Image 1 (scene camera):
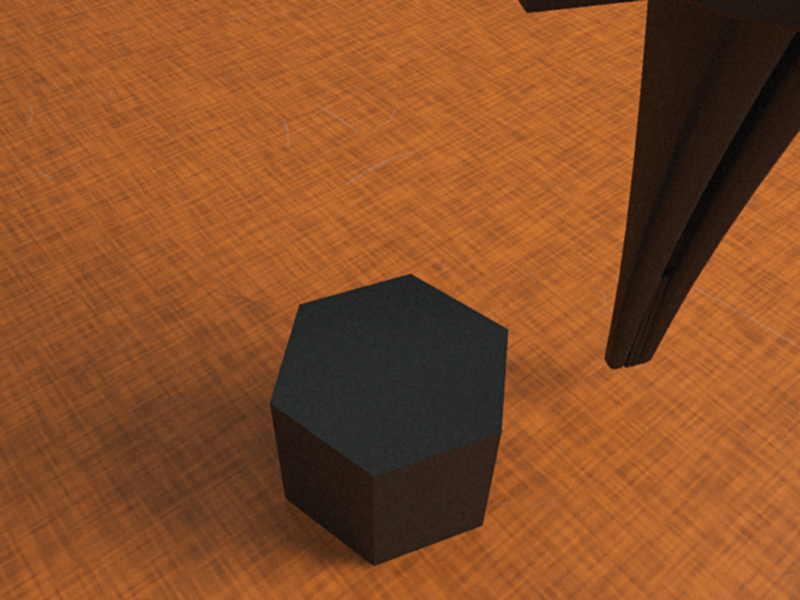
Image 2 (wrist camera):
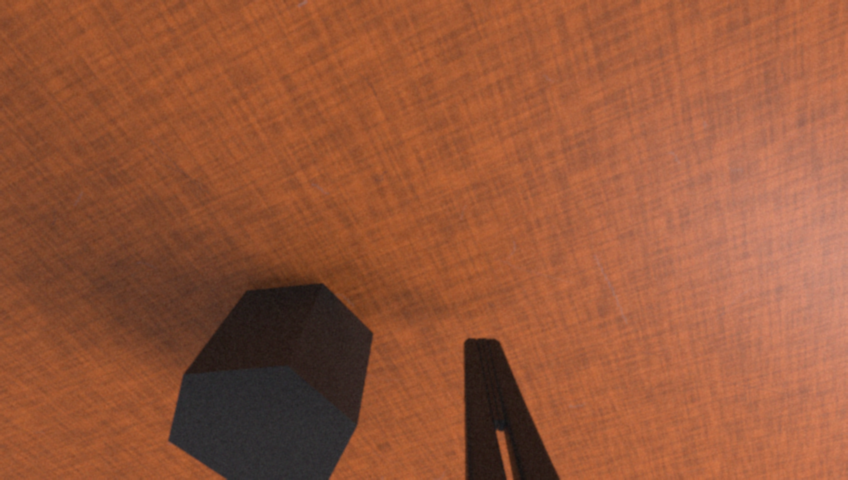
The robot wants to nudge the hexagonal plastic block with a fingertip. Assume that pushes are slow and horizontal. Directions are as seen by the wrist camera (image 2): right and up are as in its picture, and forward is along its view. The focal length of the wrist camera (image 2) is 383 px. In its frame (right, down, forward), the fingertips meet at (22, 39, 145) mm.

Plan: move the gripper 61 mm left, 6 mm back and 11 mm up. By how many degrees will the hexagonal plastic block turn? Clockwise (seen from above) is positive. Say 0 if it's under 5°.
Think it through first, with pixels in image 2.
The push goes from (481, 342) to (316, 316).
In image 2, it goes mostly left.
The center of mass is at (284, 380). Projected to the push's height, it's at (293, 359).
The push's line passes above the center of mass.
Pushing left, above the center of mass, turns it counterclockwise.
Answer: -25

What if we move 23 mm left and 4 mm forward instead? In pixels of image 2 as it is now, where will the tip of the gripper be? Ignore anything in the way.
(420, 339)

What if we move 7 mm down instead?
(481, 360)

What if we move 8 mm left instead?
(461, 342)

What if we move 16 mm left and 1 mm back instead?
(440, 342)

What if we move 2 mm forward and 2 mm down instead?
(480, 347)

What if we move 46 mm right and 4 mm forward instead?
(596, 339)
